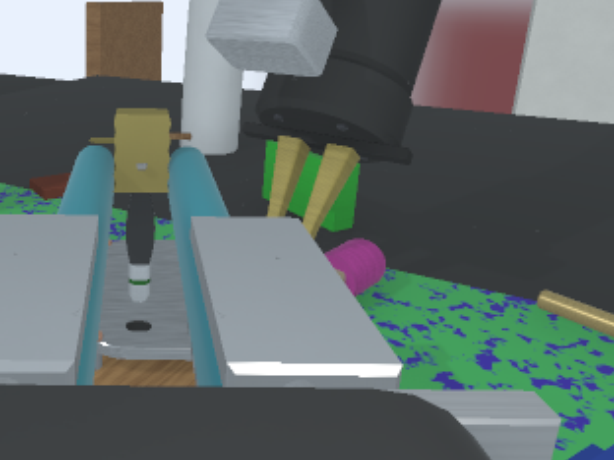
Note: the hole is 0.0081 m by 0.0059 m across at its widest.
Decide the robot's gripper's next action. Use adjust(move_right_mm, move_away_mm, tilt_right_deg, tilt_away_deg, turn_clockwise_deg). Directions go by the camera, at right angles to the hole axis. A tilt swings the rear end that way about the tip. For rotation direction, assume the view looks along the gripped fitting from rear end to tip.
adjust(0.0, 0.0, 0, 0, 0)

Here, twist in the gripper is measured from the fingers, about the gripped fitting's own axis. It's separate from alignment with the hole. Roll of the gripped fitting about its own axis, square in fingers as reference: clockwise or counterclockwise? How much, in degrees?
Hard to tell from this view: probably between 6° clockwise and 34° counterclockwise. I'd look again from closer, or from another side.

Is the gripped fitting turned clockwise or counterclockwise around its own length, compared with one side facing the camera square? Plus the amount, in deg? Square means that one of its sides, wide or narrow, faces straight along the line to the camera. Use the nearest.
Can't tell exactly from this view: somewhere between 13° clockwise and 27° counterclockwise. A closer look or another angle would help.
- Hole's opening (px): (138, 326)
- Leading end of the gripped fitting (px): (139, 299)
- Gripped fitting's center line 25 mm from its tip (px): (140, 229)
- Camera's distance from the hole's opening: 20.6 cm
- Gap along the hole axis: 9.7 mm
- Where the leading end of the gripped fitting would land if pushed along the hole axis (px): (138, 326)
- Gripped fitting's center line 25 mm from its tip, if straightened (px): (140, 229)
